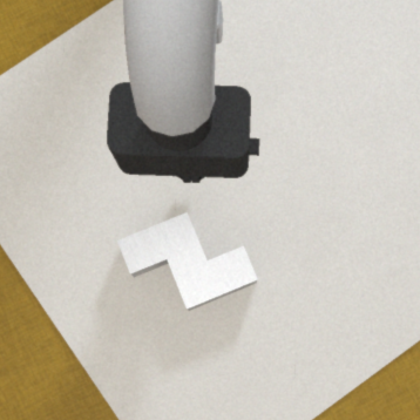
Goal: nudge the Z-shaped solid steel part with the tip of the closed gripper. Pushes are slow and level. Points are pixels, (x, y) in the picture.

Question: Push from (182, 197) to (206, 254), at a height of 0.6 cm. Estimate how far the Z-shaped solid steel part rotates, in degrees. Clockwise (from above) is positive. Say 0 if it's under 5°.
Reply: 26
